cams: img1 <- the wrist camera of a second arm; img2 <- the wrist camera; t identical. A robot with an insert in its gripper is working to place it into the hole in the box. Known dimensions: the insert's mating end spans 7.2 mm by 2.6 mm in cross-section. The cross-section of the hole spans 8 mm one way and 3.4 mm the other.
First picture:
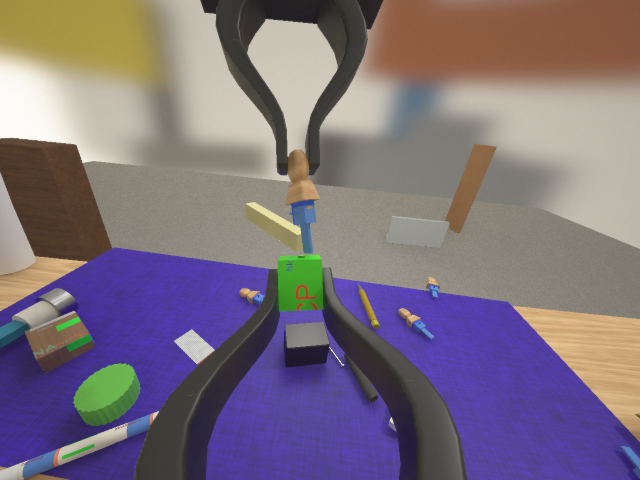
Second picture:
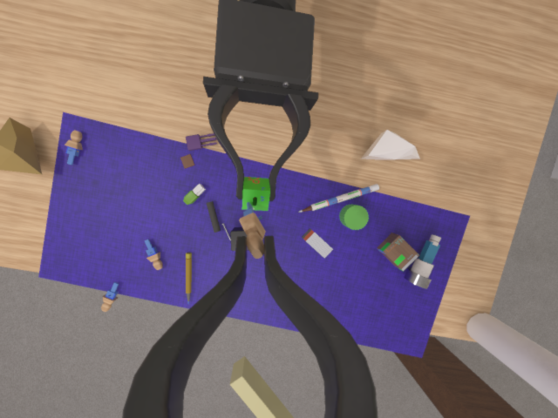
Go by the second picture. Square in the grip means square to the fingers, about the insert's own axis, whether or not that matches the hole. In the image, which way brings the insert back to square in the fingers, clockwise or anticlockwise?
clockwise

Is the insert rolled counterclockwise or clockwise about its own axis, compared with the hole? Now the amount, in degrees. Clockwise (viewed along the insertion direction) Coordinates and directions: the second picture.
Can't tell exactly from this view: somewhere between 17° counterclockwise and 46° counterclockwise. A closer look or another angle would help.

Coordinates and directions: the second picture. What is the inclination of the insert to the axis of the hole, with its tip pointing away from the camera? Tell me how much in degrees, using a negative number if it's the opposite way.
0

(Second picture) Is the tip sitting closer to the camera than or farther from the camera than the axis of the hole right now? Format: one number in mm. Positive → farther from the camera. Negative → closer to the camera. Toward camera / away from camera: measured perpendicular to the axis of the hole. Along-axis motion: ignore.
3

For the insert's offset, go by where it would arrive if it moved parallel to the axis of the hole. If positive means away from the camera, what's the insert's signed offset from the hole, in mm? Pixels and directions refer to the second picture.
+3 mm

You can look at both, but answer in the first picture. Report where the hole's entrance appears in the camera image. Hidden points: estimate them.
(301, 257)

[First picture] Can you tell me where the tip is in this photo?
(308, 253)

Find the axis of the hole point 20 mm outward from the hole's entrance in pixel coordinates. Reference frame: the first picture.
(300, 216)

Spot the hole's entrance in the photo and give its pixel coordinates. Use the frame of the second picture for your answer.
(254, 201)

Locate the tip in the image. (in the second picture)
(249, 205)

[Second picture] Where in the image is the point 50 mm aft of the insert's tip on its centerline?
(256, 253)

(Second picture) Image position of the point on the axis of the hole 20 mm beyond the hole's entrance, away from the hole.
(254, 216)

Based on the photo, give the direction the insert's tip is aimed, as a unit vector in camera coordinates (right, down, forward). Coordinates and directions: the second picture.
[-0.17, -0.52, 0.84]

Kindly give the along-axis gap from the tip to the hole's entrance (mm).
1 mm

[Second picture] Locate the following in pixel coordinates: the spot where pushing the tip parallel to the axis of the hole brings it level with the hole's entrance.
(249, 204)

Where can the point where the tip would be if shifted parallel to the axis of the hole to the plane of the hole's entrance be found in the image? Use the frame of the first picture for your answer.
(308, 256)
